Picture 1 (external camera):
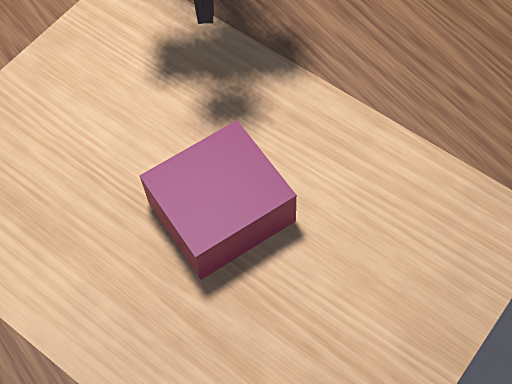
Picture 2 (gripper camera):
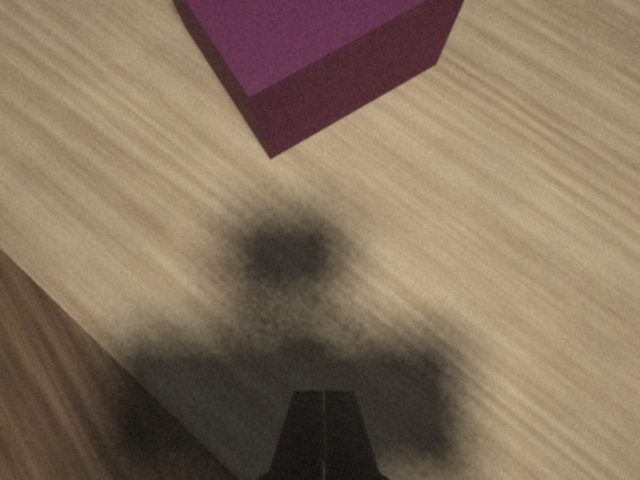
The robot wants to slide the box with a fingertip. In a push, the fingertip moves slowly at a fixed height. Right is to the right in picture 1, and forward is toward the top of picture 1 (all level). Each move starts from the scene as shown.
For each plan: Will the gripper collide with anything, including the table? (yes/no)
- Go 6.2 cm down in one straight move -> no
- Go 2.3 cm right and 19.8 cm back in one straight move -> no
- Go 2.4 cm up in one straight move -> no
